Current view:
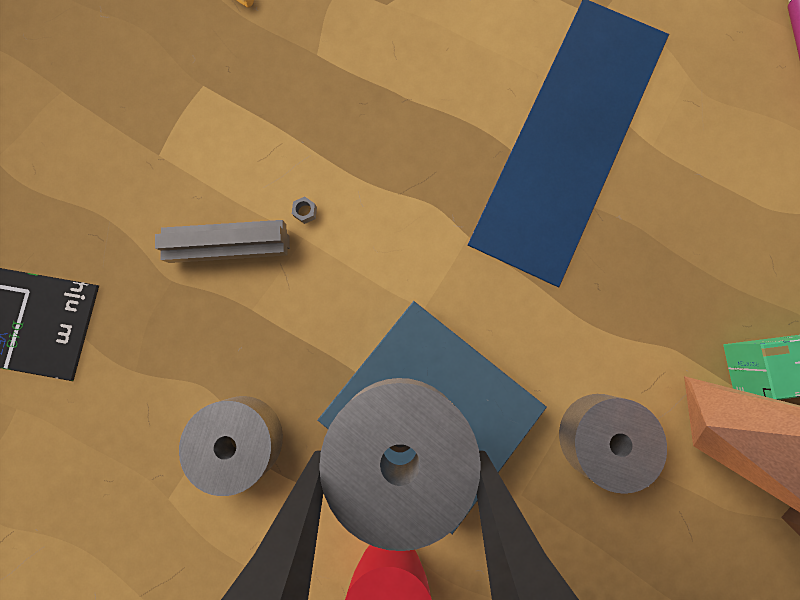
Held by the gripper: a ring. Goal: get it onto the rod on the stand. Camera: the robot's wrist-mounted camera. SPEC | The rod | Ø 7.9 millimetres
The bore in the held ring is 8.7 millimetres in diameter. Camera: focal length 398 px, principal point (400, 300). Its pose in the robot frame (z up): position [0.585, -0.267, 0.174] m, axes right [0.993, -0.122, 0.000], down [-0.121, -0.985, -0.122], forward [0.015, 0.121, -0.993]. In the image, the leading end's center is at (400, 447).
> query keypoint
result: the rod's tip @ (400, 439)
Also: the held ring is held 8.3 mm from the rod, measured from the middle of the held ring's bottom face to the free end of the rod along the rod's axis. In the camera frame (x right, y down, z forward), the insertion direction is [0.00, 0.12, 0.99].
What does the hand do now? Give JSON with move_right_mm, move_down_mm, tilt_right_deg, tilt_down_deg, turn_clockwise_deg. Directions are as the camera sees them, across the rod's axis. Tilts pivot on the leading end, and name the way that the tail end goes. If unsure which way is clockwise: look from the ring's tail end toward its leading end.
{"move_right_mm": 0.0, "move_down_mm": -0.1, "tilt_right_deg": 0, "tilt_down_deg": 0, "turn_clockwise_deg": 0}

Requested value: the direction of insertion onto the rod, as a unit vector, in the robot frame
[0.00, 0.00, -1.00]

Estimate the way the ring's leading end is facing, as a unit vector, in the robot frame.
[0.00, 0.00, -1.00]

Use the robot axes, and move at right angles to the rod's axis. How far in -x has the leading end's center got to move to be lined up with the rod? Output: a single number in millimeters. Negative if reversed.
0.0

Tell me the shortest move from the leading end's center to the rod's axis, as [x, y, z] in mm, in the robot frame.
[0.0, 0.1, 0.0]

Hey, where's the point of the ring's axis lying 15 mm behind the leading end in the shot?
(400, 463)

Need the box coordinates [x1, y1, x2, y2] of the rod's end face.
[392, 431, 407, 447]

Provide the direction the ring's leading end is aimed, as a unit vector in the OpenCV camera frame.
[0.00, 0.12, 0.99]

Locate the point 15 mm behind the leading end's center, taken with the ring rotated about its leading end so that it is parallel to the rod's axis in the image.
(400, 463)

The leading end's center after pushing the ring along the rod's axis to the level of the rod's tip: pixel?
(400, 439)

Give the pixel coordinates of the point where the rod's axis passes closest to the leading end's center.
(400, 446)

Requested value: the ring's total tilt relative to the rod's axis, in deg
0°
